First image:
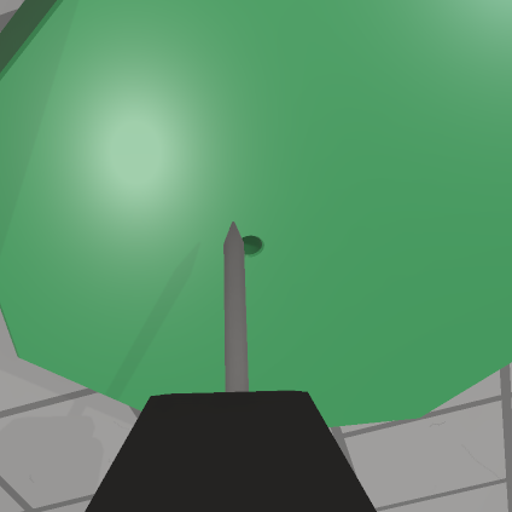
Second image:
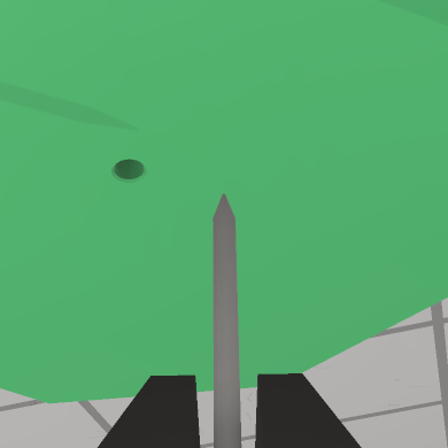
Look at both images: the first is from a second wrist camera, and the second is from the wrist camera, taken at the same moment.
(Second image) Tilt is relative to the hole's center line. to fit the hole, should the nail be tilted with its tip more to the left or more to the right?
left
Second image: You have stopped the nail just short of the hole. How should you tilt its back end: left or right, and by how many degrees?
Right, 4°
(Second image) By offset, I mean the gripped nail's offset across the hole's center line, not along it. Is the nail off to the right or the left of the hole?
It's off to the right.
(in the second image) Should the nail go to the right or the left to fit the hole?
It should go to the left.
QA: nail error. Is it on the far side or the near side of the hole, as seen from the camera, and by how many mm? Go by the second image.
Near side, 2.6 mm
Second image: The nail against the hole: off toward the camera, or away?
toward the camera
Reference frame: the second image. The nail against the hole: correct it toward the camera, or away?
away
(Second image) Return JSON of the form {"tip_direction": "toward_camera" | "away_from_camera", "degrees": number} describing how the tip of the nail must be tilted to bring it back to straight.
{"tip_direction": "toward_camera", "degrees": 5}
